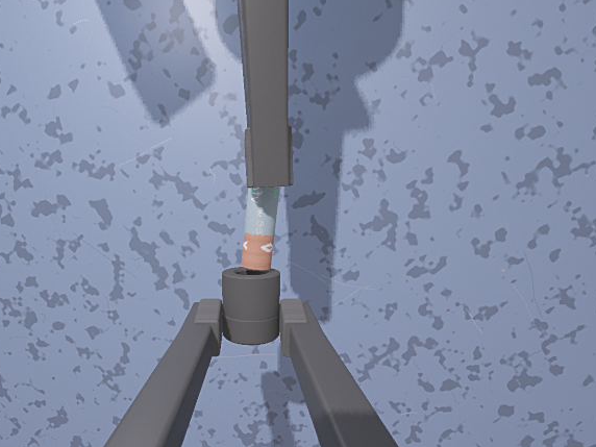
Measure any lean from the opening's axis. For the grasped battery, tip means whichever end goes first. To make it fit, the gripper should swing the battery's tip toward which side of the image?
Right
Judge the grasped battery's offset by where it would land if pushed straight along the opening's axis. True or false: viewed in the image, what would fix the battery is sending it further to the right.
False
